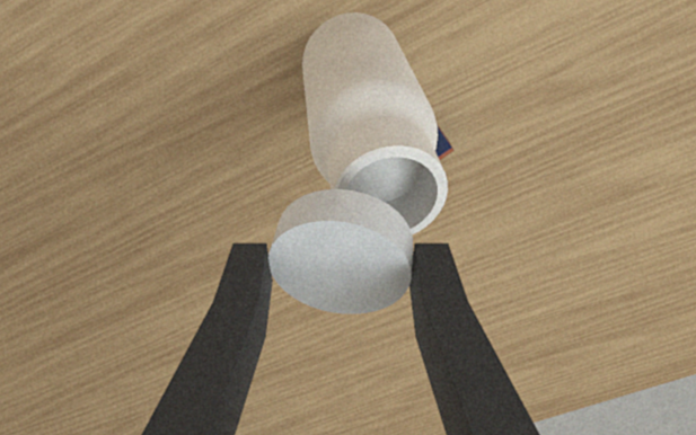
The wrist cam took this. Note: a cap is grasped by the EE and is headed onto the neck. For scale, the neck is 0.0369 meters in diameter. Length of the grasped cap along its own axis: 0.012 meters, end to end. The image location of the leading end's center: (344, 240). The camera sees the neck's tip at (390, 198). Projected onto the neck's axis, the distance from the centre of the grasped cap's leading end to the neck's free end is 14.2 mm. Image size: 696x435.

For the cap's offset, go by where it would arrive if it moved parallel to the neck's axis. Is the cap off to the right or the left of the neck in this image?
The left
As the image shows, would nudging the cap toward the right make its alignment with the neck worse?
No
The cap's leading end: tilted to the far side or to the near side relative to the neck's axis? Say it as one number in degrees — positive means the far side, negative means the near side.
-4
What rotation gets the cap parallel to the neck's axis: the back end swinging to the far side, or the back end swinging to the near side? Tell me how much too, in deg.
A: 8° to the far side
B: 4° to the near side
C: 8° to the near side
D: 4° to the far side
B
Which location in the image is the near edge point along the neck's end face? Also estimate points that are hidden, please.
(382, 151)
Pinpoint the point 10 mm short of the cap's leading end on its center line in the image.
(340, 265)
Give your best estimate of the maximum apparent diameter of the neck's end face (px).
112 px
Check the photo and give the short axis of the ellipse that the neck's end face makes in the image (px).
88 px
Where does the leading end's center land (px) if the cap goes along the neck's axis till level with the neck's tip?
(340, 212)
